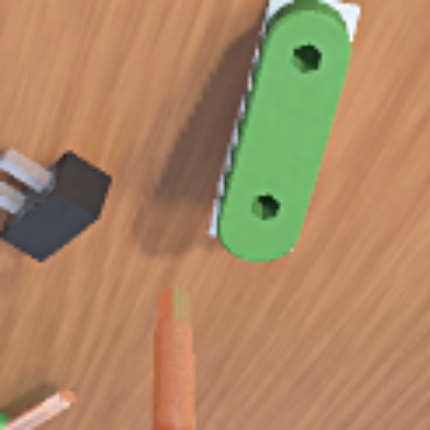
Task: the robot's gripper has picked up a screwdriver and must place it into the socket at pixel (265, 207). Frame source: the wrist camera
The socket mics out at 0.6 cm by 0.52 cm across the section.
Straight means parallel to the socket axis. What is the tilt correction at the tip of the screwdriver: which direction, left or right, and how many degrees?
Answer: Right, 6°

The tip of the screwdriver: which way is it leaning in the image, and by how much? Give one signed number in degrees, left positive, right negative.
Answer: 6°

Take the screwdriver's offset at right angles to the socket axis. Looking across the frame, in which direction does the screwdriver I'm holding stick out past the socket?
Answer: To the left.

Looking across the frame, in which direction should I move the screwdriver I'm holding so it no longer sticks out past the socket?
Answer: To the right.

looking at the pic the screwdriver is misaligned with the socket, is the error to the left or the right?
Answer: to the left
